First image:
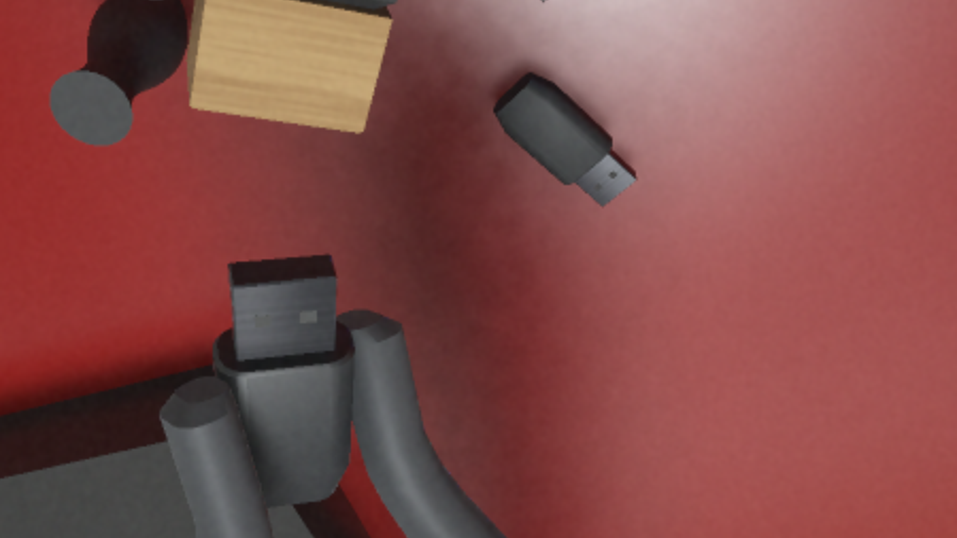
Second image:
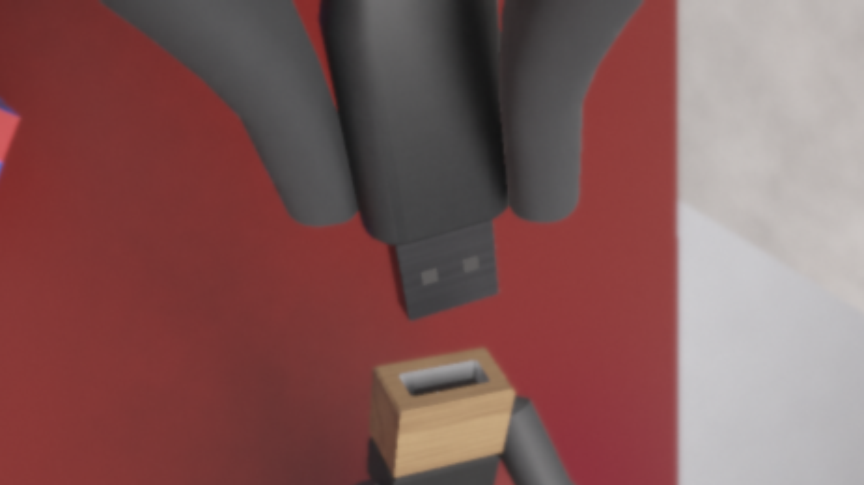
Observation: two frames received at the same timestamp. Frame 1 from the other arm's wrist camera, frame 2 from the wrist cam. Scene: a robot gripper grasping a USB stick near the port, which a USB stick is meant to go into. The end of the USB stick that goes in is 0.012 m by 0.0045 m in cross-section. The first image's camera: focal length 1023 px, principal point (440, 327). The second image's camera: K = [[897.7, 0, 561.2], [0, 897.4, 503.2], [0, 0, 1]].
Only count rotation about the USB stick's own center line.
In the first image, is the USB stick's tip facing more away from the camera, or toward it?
Toward
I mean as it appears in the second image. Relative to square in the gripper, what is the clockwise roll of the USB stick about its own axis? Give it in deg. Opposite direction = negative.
-25
